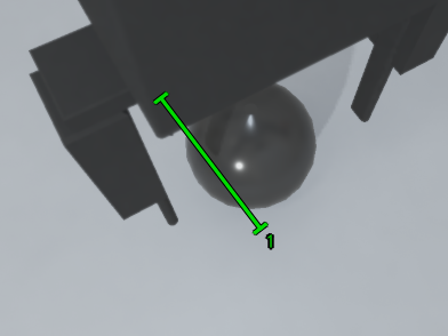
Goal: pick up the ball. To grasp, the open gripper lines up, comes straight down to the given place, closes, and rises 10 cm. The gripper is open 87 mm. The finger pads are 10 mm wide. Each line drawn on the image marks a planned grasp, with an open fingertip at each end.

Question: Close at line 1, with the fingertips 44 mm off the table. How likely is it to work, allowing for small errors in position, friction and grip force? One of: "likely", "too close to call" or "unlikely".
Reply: unlikely
